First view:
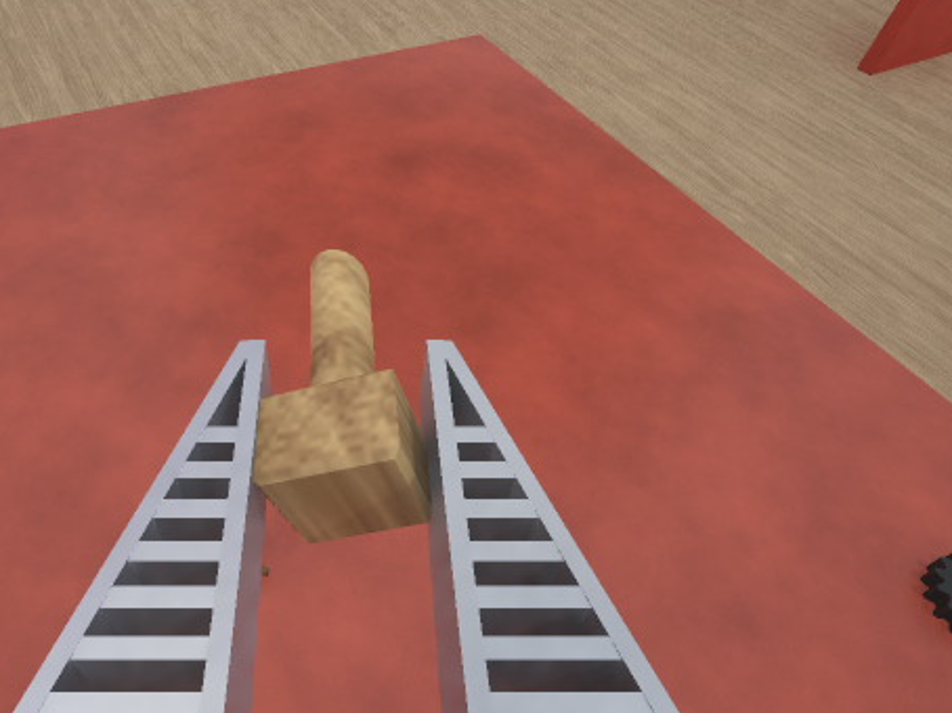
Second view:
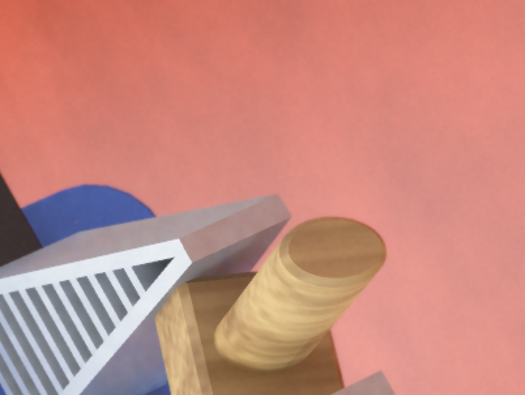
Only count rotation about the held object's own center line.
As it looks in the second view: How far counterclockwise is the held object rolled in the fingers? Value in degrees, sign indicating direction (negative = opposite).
-18.5
